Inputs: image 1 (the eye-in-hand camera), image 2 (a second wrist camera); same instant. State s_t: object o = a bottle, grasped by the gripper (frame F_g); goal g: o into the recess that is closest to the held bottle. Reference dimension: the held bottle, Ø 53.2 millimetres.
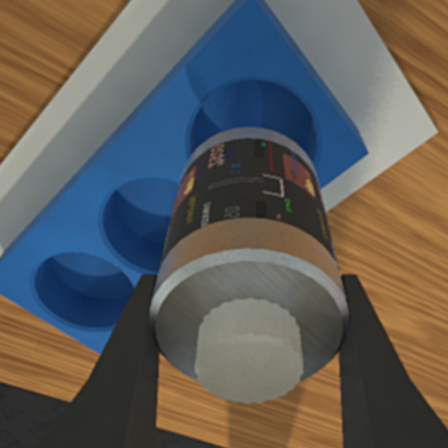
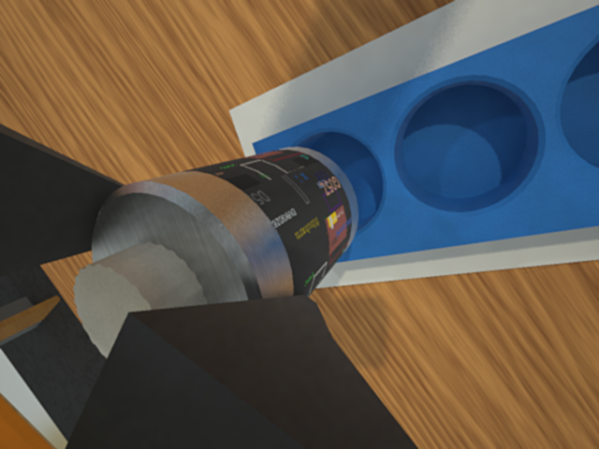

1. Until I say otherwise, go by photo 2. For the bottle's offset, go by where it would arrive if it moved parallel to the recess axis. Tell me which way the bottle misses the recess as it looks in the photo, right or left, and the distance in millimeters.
Right, 1.8 millimeters
